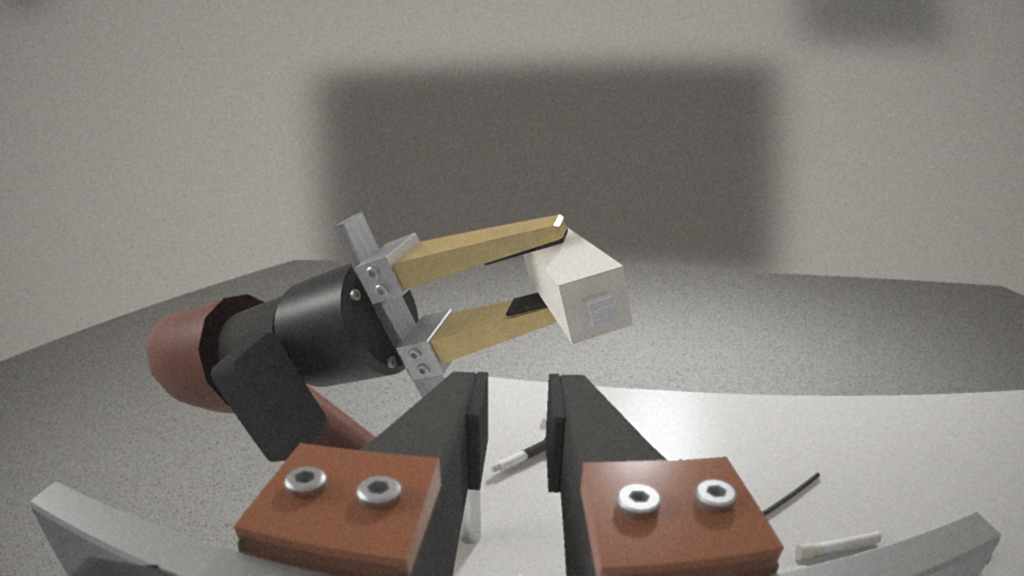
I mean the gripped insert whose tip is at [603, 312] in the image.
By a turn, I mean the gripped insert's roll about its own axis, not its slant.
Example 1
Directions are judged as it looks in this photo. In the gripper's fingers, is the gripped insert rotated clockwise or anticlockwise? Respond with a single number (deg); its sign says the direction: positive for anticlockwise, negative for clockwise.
-7.0
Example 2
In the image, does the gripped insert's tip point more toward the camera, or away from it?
Toward
